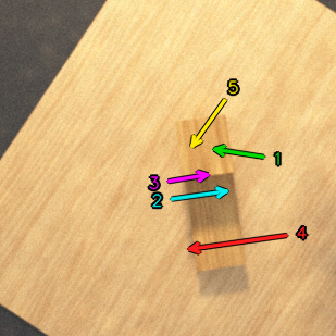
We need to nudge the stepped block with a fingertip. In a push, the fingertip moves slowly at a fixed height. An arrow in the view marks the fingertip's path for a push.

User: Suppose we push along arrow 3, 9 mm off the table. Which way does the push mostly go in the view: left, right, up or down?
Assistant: right

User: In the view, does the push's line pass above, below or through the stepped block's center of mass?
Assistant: Through it

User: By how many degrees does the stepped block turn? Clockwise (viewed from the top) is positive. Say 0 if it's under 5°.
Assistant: 0
